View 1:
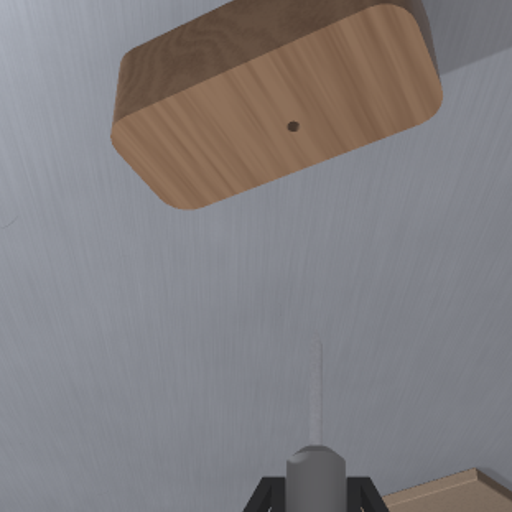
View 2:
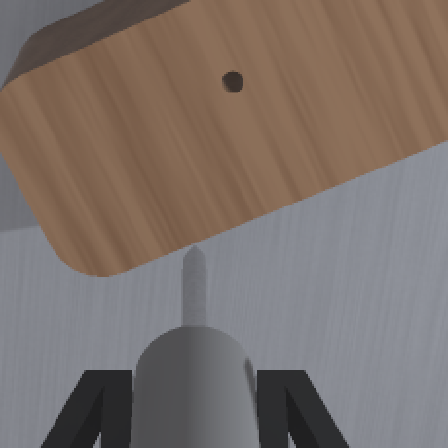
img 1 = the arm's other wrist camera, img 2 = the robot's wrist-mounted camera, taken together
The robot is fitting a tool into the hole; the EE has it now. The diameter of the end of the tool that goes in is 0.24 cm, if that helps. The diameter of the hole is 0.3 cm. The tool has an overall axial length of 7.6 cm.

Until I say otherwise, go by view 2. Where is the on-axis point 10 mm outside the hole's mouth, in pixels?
[230, 106]
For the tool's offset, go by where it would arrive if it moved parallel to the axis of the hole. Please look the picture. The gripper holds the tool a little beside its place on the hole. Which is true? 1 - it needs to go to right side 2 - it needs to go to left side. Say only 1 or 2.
1
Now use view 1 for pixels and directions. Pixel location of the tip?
[316, 329]
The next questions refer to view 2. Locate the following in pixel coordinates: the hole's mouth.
[232, 82]
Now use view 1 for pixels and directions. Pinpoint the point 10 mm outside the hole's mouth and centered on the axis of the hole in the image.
[294, 158]
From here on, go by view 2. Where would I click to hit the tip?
[194, 247]
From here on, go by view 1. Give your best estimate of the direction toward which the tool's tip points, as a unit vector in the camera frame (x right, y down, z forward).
[0.00, -0.86, 0.51]
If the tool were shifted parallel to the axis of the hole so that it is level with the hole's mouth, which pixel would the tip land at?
[305, 127]
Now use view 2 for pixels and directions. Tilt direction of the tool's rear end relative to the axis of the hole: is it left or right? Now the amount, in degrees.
Right, 2.6 degrees
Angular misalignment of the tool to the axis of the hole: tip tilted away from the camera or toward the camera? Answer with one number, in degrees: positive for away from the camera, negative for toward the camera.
0.3
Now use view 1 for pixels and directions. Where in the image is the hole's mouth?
[293, 126]
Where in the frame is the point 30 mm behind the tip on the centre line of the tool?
[316, 478]
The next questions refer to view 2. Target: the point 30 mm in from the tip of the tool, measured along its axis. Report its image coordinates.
[194, 395]
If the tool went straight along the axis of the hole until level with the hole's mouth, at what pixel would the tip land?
[213, 79]
